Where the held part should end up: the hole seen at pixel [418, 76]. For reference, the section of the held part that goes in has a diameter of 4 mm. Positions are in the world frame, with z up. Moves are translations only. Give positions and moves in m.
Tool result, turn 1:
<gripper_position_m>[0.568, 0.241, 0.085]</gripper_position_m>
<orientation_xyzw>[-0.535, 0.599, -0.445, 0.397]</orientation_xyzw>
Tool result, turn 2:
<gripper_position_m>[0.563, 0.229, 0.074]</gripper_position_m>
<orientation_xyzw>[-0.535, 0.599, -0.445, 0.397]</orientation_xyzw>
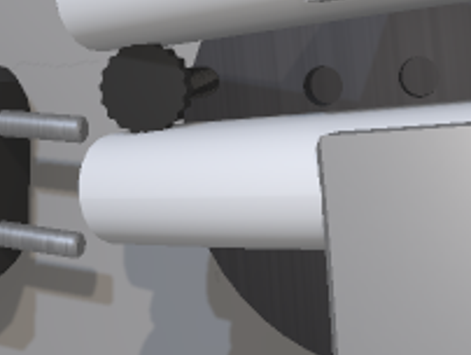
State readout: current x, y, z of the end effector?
[0.563, 0.229, 0.074]
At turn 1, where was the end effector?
[0.568, 0.241, 0.085]
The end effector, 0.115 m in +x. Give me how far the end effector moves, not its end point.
[0.115, 0.000, 0.000]
